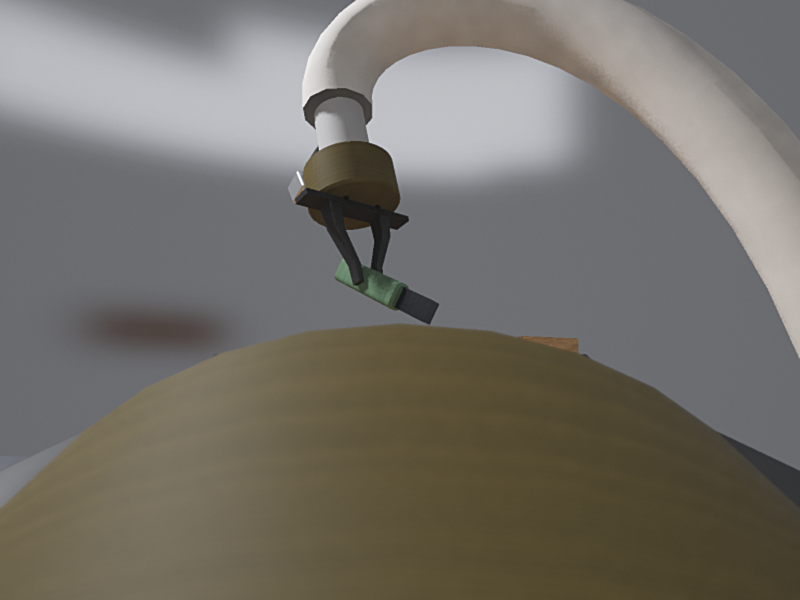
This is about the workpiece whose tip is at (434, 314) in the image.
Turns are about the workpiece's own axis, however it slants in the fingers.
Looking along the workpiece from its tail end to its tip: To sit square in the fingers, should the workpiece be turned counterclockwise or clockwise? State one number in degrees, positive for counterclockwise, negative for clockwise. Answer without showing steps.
-12.0

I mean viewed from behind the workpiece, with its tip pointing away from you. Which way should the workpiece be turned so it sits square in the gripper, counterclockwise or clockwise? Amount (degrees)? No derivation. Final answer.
Clockwise, 12.0°
